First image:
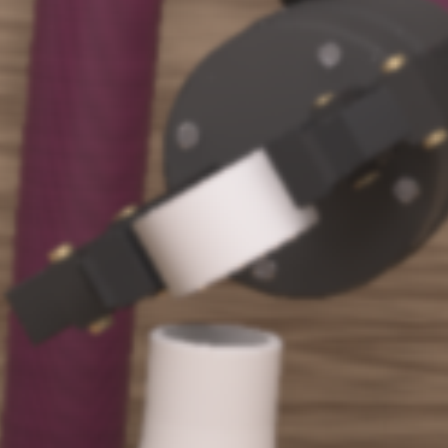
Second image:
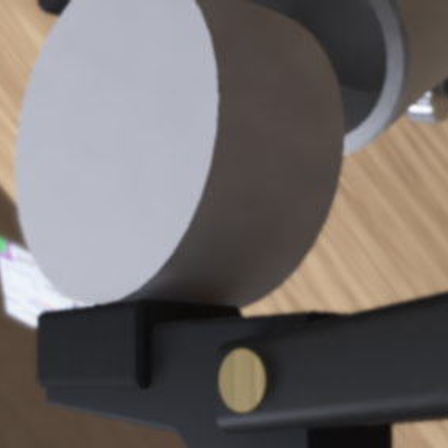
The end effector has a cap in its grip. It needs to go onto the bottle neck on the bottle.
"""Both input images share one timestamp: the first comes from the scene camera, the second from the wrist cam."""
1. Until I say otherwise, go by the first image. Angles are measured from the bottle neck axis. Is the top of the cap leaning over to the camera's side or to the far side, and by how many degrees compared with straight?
To the far side, 7 degrees.
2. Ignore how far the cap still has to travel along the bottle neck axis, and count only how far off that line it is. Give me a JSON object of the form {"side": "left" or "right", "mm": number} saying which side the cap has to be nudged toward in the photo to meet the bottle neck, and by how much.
{"side": "left", "mm": 5}
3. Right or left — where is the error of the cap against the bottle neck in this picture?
Right
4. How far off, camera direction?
3 mm too close to the camera.
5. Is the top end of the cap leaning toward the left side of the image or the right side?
Left side
